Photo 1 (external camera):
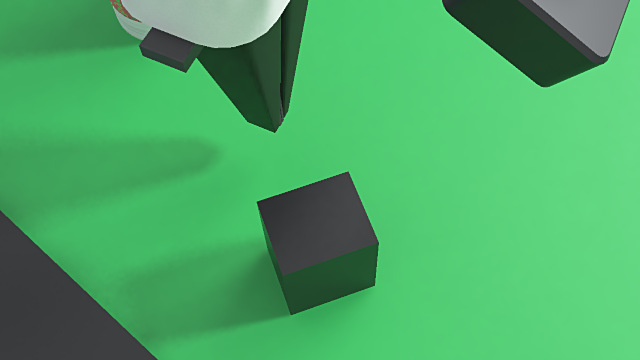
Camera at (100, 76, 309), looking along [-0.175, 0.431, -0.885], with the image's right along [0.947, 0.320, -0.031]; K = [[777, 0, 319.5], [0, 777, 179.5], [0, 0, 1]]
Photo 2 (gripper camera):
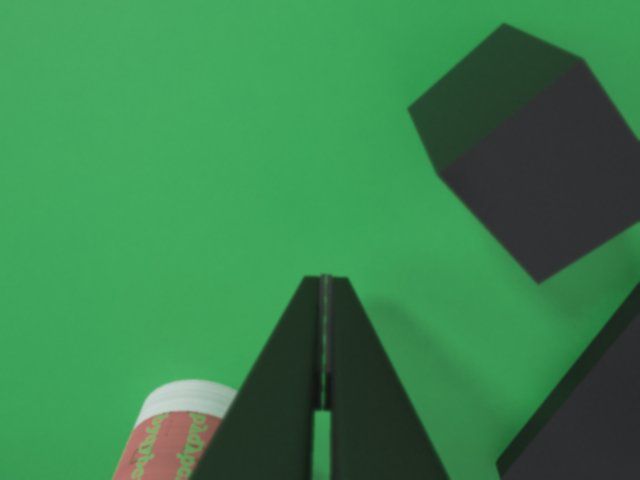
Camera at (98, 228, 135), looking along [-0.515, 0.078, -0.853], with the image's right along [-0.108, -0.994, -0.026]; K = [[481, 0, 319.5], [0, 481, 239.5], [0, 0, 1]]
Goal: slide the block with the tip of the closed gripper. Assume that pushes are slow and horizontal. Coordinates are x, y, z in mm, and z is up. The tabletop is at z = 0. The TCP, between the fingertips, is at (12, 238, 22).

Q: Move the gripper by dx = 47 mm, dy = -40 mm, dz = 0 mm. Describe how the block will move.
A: It slides, and turns clockwise by about 40° (seen from above).
